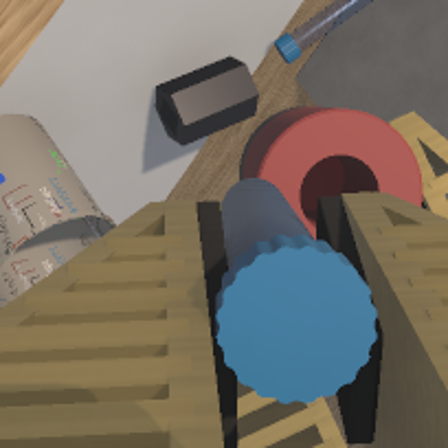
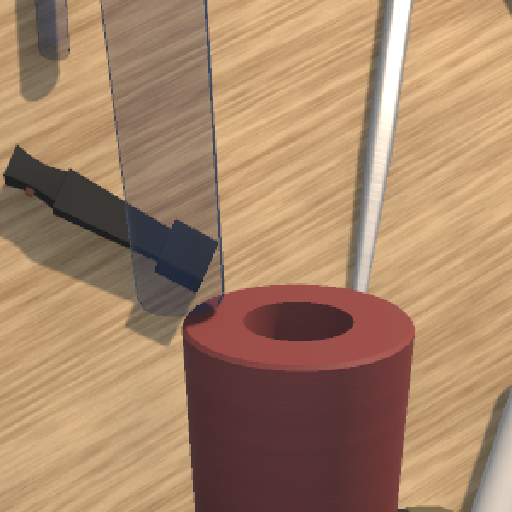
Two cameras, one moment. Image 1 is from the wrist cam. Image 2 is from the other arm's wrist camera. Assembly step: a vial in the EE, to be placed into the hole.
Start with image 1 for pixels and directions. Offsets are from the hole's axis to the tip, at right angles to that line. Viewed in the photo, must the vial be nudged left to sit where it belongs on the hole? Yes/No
No
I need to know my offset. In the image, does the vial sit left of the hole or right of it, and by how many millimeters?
Left of it, 12 mm
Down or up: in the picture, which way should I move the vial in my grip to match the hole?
up
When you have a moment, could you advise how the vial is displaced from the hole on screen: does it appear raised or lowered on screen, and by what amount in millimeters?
Lowered, 2 mm
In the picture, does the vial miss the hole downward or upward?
It misses downward in the picture.
